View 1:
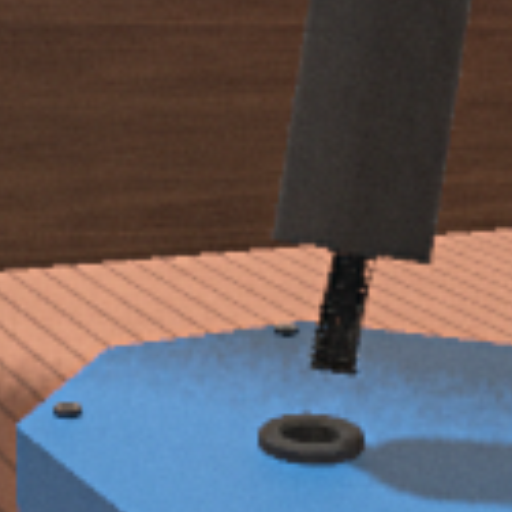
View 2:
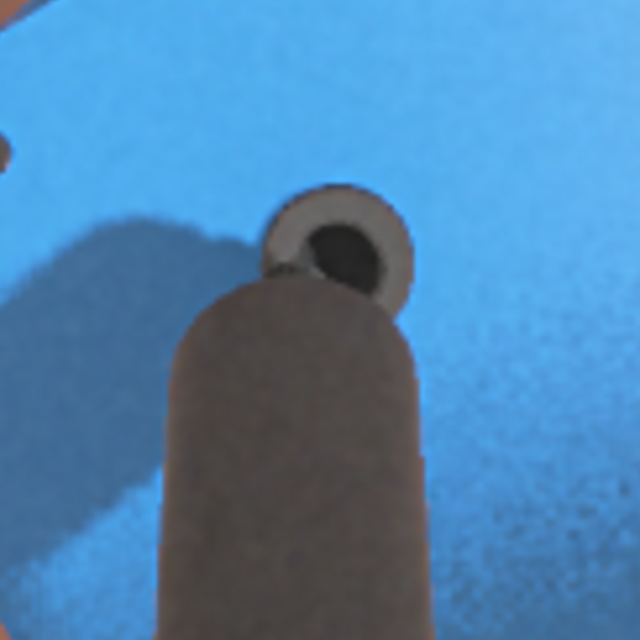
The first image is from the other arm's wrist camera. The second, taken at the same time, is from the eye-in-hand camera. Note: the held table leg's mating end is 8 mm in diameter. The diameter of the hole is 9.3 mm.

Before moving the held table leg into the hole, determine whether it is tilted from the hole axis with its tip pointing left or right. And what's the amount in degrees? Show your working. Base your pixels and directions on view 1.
Tip at (333, 371)
50 mm back along its center line: (383, 44)
If it were straight, that would be at (351, 40)
The difference has a component of 34.1 px right
At about 6.9 px/mm, that's 34.1 / 6.9 = 4.9 mm
Its rear end leans asin(4.9 / 50) = 6° that way, so its tip points left
=> 6° left
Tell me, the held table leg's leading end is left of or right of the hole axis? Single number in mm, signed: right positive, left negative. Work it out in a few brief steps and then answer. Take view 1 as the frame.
Tip at (333, 371), hole at (312, 431)
Gap along the axis ≈ 11.1 mm
Pushed straight in, it lands at (329, 437)
Its miss has a component of 17.9 px right
Scale that way ≈ 6.44 px/mm
Offset = 17.9 / 6.44 = 2.8 mm
=> +2.8
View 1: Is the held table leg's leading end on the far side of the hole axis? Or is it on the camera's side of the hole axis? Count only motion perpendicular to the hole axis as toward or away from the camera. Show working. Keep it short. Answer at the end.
View 1: tip at (333, 371), hole at (312, 431)
View 2: tip at (293, 294), hole at (337, 270)
Let g be the gap along the axis, d the offset away from view 1's camera, and s the offset to the right in view 1
s ≈ 2.8 mm
In view 1 it looks 9.4 mm out along the axis: 0.93 g + 0.36 d = 9.4
In view 2 it looks -3.7 mm across the axis (right is positive): 0.79 d - 0.61 s = -3.7
Solving: g = 11.1 mm, d = -2.5 mm
=> camera's side
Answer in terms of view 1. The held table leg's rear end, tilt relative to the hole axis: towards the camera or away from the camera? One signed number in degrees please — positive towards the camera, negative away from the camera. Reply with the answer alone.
-14
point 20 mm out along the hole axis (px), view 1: (318, 309)
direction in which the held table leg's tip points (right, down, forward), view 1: [-0.16, 0.98, 0.10]
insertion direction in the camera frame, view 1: [-0.09, 0.93, 0.35]
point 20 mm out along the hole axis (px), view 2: (324, 321)
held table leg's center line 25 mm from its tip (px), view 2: (293, 430)
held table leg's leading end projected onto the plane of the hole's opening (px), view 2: (301, 267)
